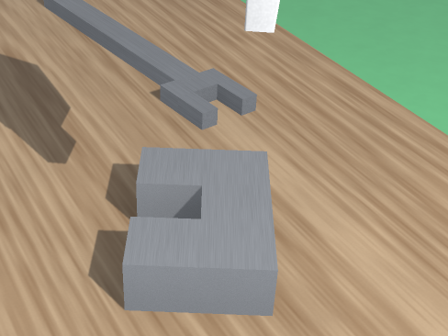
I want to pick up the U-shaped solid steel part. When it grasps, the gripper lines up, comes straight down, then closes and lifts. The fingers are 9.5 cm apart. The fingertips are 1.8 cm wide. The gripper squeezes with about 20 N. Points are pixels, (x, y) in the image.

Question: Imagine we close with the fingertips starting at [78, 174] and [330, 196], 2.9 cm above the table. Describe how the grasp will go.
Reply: The fingers miss it, and close on air.
